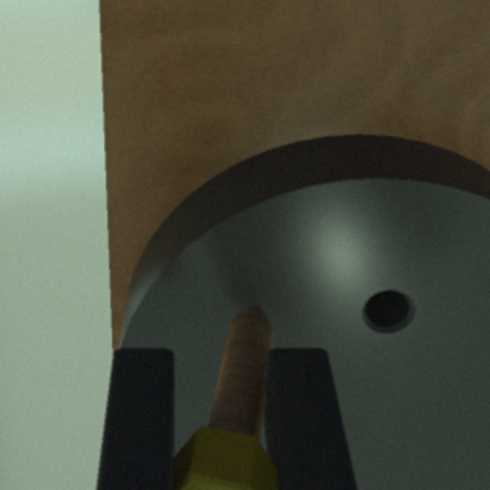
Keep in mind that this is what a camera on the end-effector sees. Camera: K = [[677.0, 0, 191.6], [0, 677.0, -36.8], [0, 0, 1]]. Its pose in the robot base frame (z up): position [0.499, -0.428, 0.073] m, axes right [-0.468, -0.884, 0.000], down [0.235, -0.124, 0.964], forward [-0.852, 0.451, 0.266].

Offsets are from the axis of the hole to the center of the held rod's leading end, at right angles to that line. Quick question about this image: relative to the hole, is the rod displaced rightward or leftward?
It's displaced leftward.

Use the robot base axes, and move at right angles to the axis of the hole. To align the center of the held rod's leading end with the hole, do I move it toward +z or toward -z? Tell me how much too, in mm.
+z, 0.8 mm

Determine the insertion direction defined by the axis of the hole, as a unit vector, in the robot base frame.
[-0.88, 0.47, 0.00]

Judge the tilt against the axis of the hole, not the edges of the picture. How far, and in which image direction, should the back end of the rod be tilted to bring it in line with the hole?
12° to the right

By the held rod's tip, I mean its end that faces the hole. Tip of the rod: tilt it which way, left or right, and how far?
12° to the left

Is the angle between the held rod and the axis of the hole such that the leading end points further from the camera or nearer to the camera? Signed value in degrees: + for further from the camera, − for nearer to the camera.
+4

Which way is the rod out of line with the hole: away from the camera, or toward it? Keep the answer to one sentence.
It is out of line toward the camera.

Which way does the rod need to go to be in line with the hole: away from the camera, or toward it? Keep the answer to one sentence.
It needs to go away from the camera.

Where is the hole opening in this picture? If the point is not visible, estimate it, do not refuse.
(388, 311)

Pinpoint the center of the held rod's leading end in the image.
(255, 311)

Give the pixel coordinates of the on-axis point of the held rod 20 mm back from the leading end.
(240, 398)

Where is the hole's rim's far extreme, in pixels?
(392, 329)

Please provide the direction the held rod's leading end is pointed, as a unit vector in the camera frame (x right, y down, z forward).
[0.22, -0.25, 0.94]

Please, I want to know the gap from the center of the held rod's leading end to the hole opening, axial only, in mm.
0.7 mm

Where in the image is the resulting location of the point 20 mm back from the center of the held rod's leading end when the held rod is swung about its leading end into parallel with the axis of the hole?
(266, 402)

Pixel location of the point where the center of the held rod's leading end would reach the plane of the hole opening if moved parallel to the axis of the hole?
(255, 308)

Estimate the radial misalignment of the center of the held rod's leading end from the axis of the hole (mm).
26.3 mm
